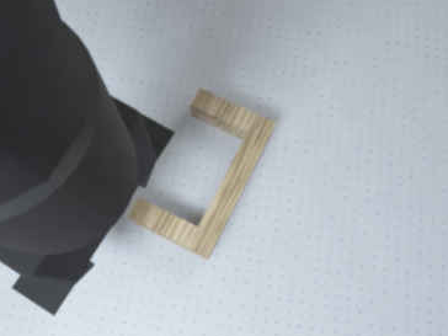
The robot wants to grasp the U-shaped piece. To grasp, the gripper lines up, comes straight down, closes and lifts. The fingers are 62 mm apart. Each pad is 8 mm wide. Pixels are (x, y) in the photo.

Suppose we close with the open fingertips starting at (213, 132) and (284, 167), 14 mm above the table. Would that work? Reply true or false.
true
